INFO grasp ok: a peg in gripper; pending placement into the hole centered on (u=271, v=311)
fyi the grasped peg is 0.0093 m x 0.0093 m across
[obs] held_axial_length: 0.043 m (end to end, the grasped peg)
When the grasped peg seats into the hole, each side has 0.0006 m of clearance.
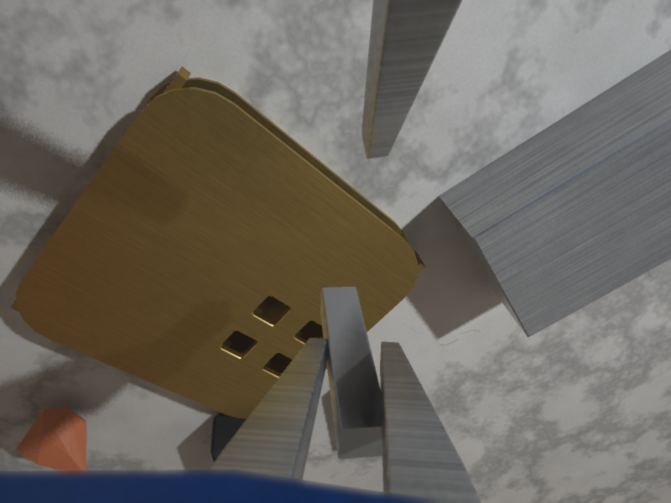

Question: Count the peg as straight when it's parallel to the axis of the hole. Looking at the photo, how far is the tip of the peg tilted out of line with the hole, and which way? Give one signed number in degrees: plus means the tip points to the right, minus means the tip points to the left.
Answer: 3°

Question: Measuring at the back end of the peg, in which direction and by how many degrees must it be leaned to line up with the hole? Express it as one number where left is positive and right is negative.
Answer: -3°

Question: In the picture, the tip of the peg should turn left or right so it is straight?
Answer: left

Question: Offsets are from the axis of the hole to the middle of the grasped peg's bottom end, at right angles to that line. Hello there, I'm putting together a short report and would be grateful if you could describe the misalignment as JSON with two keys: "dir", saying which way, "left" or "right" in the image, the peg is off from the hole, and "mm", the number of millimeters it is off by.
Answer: {"dir": "right", "mm": 21}

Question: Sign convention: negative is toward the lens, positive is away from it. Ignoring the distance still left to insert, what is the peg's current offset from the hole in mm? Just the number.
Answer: -33
